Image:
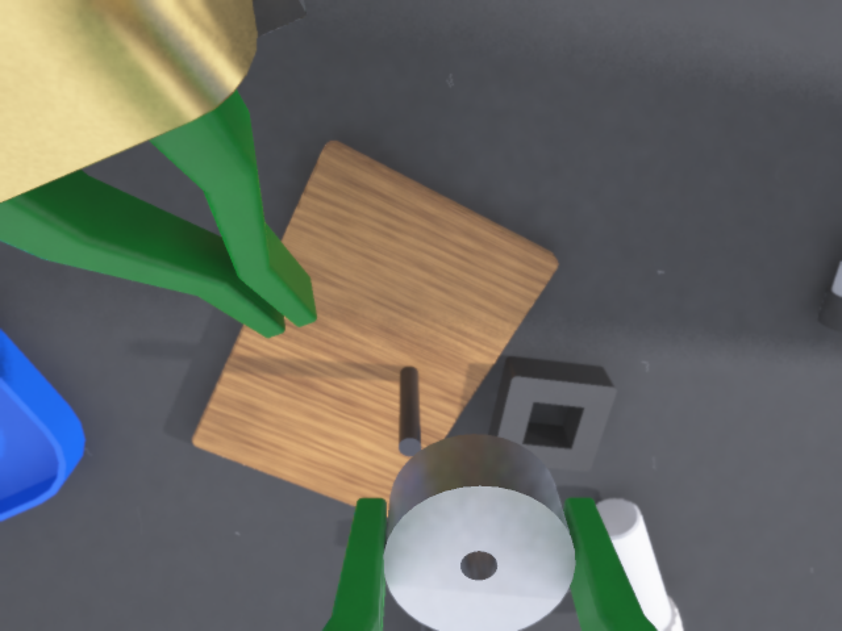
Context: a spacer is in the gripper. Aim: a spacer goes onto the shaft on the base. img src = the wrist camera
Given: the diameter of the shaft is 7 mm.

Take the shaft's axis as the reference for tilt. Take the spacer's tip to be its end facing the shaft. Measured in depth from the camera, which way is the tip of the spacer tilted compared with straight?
Away from the camera
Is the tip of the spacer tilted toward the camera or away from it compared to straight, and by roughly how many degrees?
Away from the camera, 5°
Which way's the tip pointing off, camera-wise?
Away from the camera.
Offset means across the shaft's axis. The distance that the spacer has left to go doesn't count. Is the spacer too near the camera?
Yes
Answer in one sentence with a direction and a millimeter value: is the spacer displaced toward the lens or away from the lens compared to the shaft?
It is displaced 10.5 mm toward the lens.
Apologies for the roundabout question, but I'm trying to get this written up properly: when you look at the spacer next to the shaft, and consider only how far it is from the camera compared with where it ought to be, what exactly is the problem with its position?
It's too close to the camera
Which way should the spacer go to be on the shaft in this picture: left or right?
left
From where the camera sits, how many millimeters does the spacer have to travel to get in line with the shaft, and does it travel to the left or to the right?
15.9 mm, to the left
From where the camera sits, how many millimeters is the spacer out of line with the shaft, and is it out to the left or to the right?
15.9 mm, to the right
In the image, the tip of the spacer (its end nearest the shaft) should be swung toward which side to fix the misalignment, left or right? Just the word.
left
